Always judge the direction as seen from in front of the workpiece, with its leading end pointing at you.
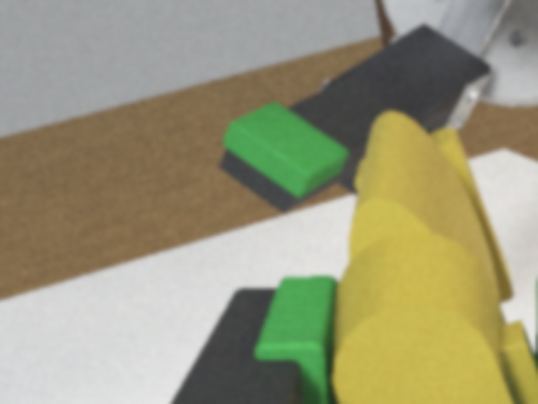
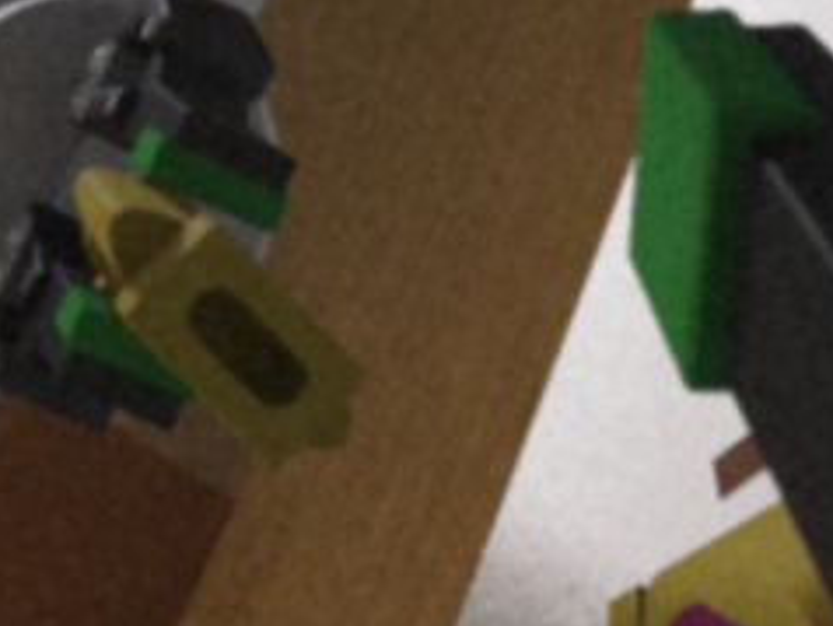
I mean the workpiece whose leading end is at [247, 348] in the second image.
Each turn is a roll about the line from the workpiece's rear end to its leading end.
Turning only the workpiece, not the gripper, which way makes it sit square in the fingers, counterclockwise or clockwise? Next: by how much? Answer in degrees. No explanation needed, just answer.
counterclockwise, 20 deg
